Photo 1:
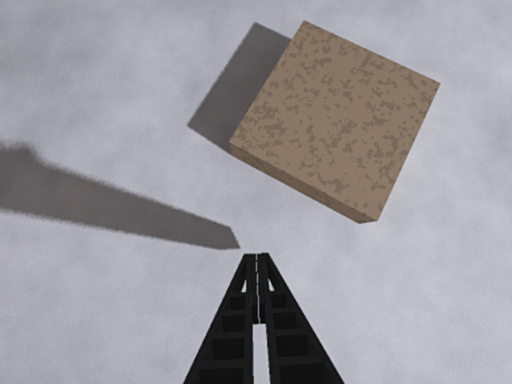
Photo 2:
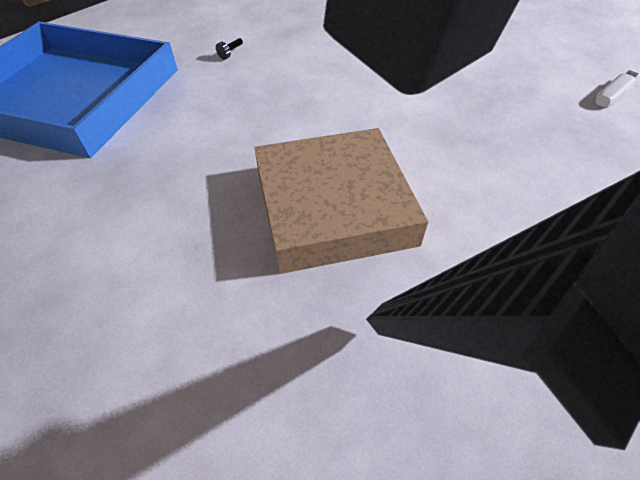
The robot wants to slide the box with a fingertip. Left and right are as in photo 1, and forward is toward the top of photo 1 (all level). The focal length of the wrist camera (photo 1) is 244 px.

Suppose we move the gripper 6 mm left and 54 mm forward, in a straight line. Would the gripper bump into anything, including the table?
Yes.
